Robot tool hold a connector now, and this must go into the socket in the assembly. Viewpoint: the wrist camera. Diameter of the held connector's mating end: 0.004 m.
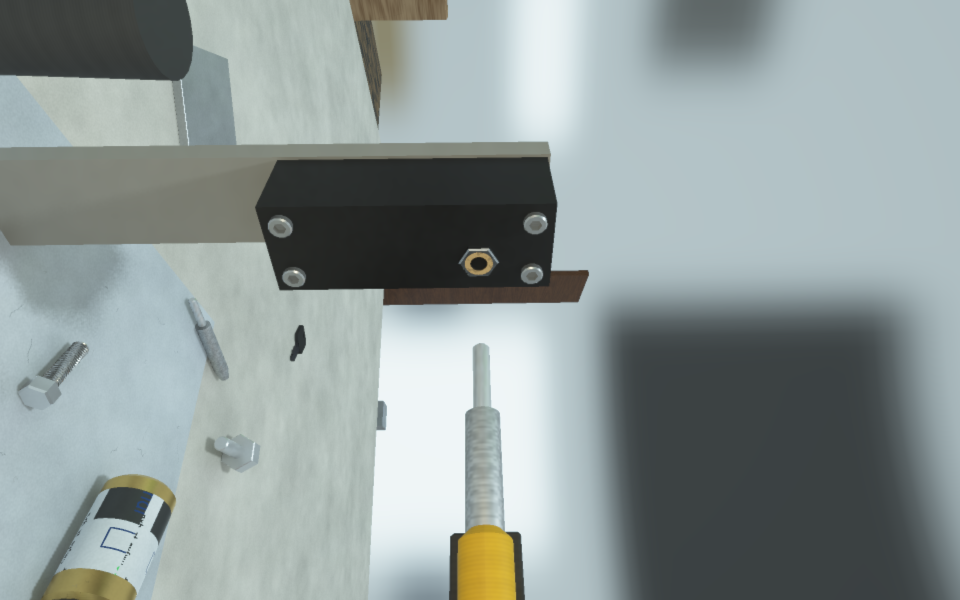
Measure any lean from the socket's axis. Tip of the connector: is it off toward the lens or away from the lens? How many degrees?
Toward the lens, 9°
